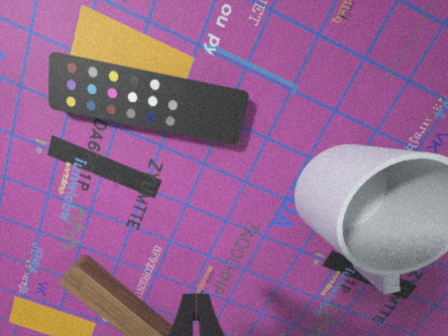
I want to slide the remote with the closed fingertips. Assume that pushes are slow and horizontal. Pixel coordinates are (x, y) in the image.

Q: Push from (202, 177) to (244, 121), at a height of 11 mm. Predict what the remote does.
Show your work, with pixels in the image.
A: In the image, it goes mostly up.
The center of mass is at (149, 101).
The push's line passes right of the center of mass.
Pushing up, right of the center of mass, turns it counterclockwise.
Answer: It slides, and turns counterclockwise by about 10° (seen from above).
